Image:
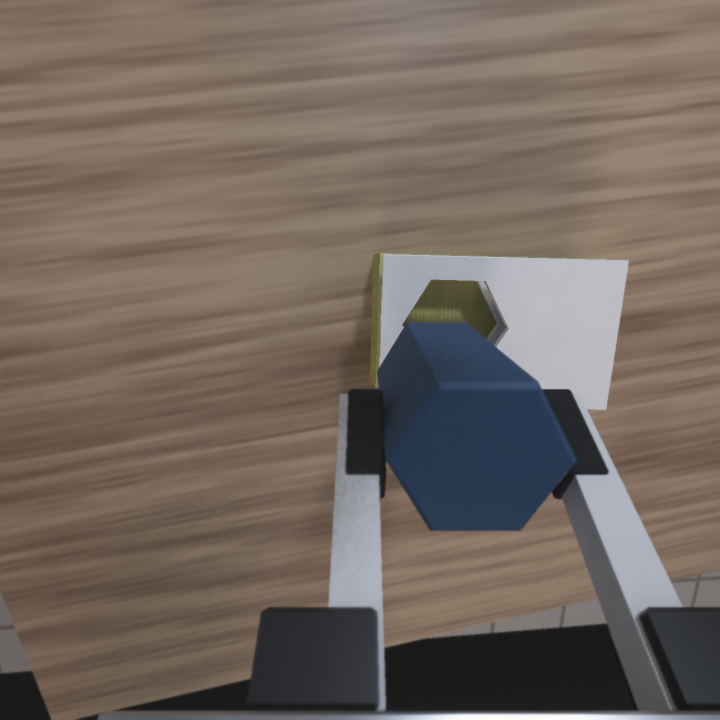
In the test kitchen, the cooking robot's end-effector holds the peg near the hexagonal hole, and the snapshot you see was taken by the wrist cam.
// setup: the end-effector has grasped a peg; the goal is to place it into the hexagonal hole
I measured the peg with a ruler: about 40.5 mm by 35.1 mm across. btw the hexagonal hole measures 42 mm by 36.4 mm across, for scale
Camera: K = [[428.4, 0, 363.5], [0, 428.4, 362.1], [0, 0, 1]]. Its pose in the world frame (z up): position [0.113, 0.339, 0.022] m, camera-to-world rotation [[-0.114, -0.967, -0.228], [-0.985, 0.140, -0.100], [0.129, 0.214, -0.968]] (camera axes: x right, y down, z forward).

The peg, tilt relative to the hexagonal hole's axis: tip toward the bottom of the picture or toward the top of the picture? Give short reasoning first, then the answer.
Tip at (433, 370)
50 mm back along its center line: (465, 430)
If it were straight, that would be at (456, 417)
The difference has a component of 13.2 px toward the bottom of the picture
At about 3.88 px/mm, that's 13.2 / 3.88 = 3.4 mm
Its tail end leans asin(3.4 / 50) = 4° that way, so its tip points toward the top of the picture
Answer: up
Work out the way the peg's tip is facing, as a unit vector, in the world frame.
[0.05, -0.14, -0.99]
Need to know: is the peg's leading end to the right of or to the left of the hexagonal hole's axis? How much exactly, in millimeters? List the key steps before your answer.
Tip at (433, 370), hexagonal hole at (455, 327)
Gap along the axis ≈ 19.7 mm
Pushed straight in, it lands at (428, 359)
Its miss has a component of 25.7 px left
Scale that way ≈ 2.53 px/mm
Offset = 25.7 / 2.53 = 10.2 mm
Answer: 10.2 mm left
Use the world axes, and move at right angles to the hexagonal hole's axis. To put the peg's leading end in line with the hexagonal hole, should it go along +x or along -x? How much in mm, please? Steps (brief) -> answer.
Move right ≈ 10.2 mm, along [-0.11, -0.98, 0.18]
Move toward the bottom of the picture ≈ -13.0 mm, along [-0.99, 0.12, 0.00]
x: 10.2 × -0.11 + -13.0 × -0.99 = 11.7 mm
Answer: 11.7 mm +x
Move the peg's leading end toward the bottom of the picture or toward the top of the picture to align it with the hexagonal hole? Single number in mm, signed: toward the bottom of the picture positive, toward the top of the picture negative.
-13.0
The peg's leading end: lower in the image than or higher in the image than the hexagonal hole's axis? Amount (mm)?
13.0 mm lower
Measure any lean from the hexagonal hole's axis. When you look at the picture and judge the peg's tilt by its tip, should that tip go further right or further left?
The tip should go further right.
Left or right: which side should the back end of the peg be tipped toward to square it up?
Left
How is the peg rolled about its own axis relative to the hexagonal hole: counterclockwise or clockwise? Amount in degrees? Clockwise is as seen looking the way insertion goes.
1 degree counterclockwise
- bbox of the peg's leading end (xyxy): [383, 325, 483, 412]
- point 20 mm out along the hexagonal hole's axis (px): (464, 334)
